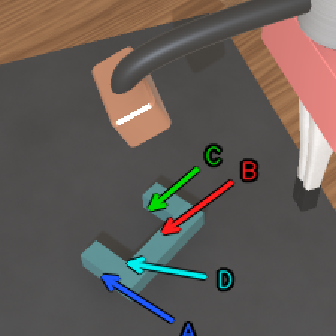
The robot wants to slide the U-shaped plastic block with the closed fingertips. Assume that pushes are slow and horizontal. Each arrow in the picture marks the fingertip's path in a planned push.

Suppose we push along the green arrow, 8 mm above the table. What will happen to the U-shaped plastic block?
It slides, and turns counterclockwise by about 10° (seen from above).
